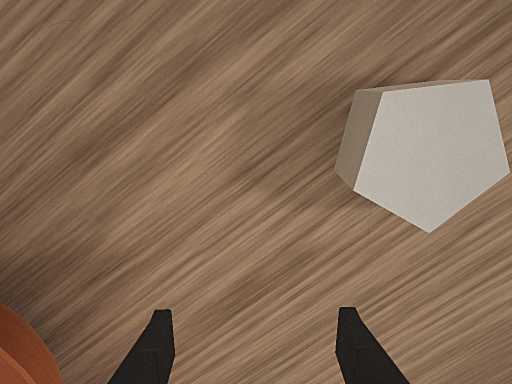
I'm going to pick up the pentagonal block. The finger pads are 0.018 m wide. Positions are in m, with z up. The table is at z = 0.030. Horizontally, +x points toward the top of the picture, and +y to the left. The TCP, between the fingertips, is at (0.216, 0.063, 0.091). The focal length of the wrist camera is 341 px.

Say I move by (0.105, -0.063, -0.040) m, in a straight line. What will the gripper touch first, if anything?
The pentagonal block

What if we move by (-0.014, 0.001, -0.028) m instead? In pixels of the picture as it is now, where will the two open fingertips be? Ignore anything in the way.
(186, 314) and (317, 312)

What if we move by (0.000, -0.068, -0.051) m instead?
(328, 261) and (444, 260)
